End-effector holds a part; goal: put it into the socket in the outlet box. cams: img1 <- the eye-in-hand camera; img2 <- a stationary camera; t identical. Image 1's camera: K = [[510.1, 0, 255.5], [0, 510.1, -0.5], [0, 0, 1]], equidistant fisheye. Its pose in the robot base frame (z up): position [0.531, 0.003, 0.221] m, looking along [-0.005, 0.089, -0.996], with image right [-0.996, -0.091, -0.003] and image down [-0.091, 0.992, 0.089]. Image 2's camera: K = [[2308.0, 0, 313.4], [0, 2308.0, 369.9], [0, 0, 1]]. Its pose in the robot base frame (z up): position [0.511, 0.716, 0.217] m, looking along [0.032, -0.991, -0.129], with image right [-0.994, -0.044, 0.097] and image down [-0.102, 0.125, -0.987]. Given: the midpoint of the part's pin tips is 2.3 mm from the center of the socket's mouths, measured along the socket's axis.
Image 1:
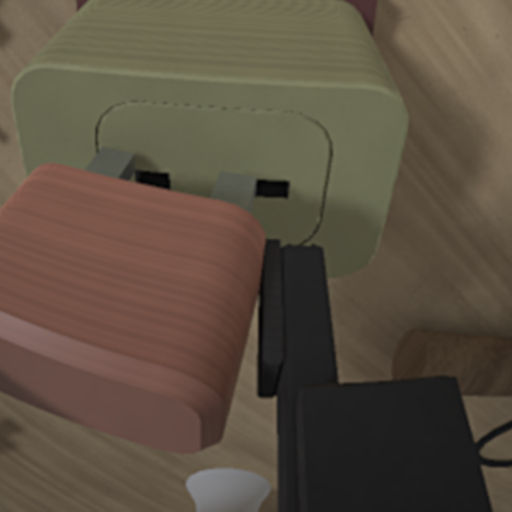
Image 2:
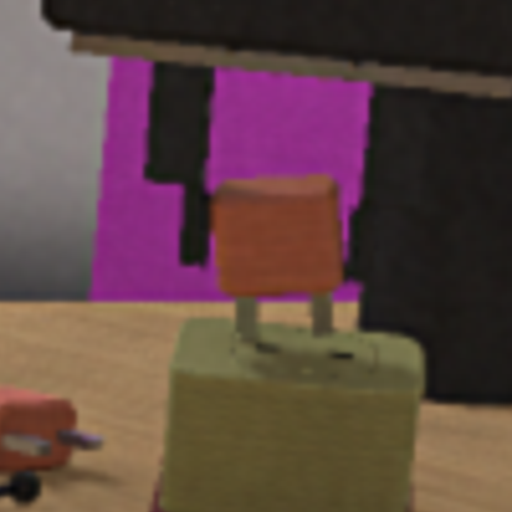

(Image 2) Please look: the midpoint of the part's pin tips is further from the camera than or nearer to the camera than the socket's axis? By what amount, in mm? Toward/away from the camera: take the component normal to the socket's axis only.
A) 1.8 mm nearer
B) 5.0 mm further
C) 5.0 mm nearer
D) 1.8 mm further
B

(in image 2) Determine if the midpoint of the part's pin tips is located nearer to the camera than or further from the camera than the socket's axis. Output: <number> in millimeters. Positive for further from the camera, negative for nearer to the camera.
5.0

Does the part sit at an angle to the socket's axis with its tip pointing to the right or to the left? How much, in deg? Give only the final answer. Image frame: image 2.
9 degrees right

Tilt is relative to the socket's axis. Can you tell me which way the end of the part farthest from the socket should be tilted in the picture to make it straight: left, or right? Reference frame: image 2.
Right

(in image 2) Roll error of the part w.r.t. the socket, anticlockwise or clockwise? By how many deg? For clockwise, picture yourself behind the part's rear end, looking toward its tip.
1 degree clockwise
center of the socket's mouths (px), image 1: x=211, y=185
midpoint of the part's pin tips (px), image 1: x=177, y=169
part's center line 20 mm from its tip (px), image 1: x=137, y=248
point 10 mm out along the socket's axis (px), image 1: x=206, y=222
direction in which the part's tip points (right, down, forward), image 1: [0.17, -0.31, 0.93]
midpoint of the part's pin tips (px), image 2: x=286, y=336
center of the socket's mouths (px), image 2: x=304, y=351
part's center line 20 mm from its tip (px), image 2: x=281, y=272
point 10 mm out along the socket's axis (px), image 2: x=307, y=319
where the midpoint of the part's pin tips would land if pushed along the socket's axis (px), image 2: x=285, y=343
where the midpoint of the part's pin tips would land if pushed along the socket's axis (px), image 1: x=179, y=162
